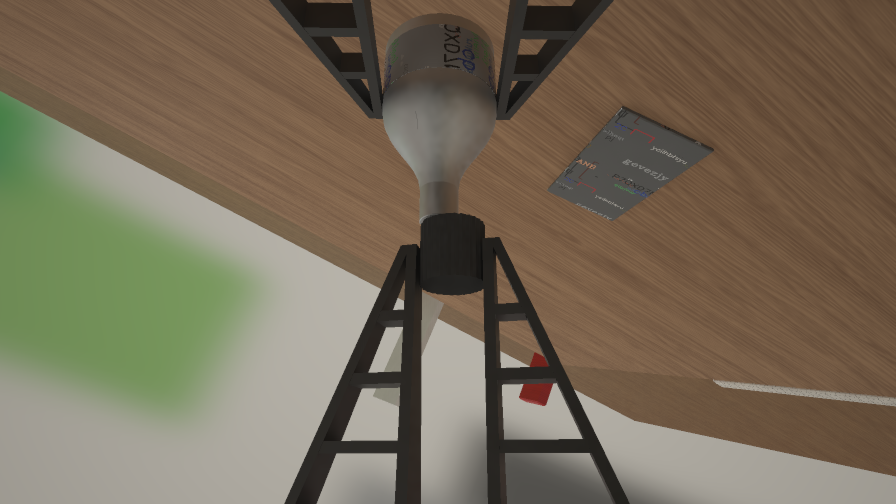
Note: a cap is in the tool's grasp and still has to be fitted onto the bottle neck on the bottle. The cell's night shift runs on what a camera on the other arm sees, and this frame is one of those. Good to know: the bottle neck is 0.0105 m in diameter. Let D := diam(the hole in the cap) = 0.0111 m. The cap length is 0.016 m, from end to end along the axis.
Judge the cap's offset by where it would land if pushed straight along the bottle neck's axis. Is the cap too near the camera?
Yes
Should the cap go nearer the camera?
No
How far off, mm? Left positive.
-3.6 mm
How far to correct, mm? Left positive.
3.6 mm
